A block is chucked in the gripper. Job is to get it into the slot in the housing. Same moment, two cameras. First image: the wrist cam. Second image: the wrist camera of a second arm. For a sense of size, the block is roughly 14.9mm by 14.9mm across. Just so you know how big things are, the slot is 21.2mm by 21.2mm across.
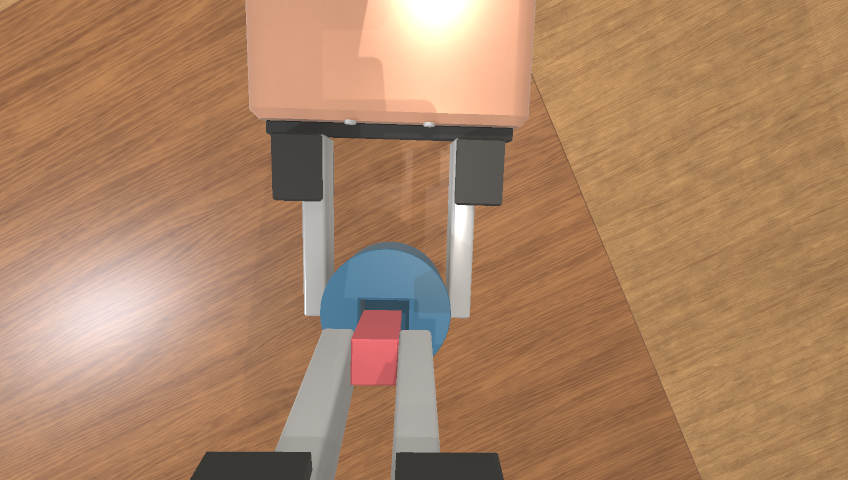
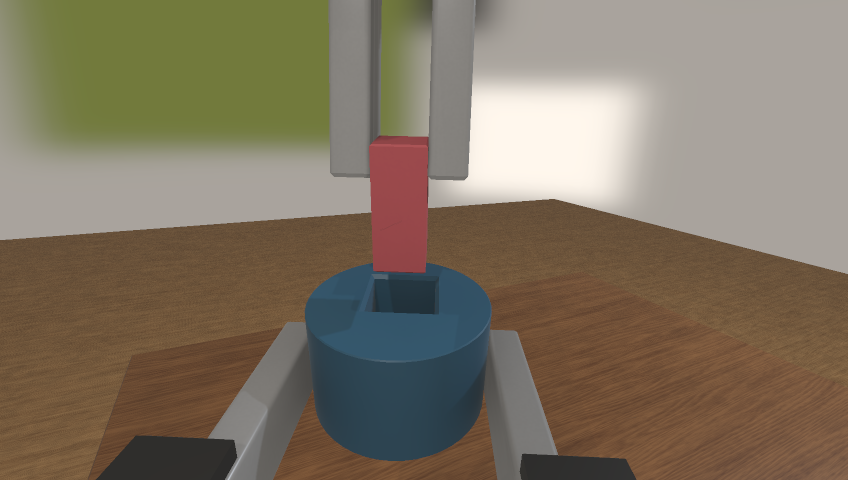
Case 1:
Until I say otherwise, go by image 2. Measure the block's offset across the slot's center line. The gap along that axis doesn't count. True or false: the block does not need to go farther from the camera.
False

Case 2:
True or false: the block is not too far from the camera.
True
